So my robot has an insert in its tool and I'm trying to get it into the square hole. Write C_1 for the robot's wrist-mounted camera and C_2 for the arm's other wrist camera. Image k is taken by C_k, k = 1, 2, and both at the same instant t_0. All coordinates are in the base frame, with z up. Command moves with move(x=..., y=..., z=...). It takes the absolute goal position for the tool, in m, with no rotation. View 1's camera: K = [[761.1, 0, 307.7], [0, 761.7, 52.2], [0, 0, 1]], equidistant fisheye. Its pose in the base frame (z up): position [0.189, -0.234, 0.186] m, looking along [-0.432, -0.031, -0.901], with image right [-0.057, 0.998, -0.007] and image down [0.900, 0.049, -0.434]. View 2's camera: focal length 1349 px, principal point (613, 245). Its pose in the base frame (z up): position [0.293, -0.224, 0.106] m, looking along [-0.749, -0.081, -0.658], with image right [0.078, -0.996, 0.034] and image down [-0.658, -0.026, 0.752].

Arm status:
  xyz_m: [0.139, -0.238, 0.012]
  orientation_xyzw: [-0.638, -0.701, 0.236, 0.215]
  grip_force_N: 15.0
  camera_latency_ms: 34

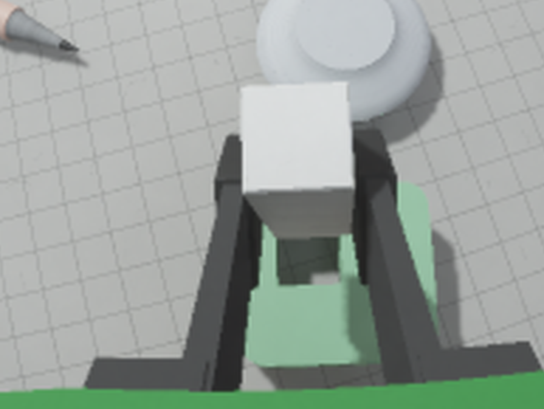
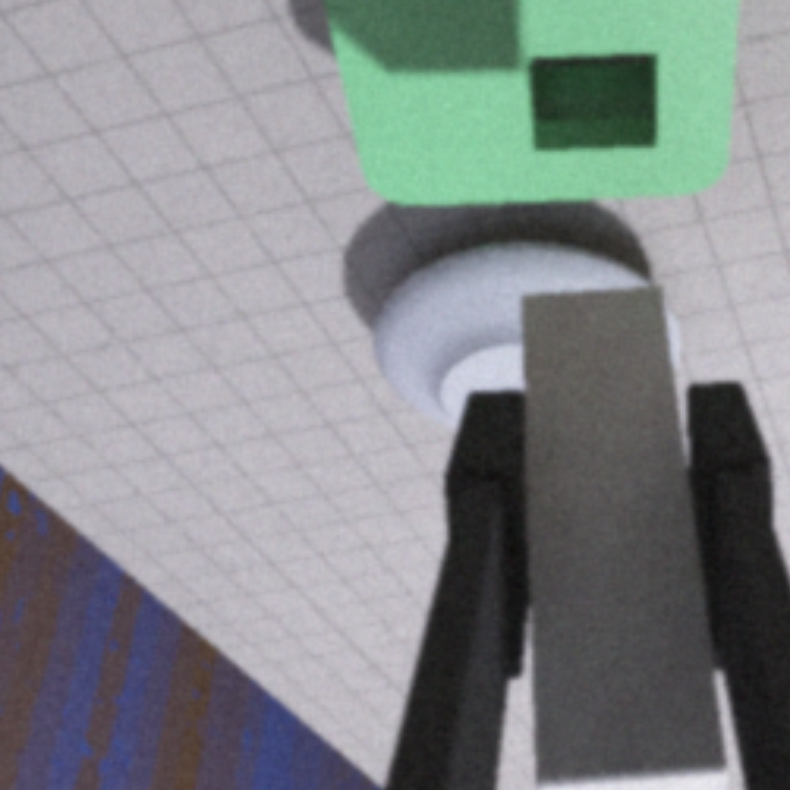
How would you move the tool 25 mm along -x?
move(x=0.114, y=-0.238, z=0.012)
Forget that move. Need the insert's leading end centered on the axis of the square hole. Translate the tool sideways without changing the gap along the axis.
move(x=0.145, y=-0.239, z=0.012)
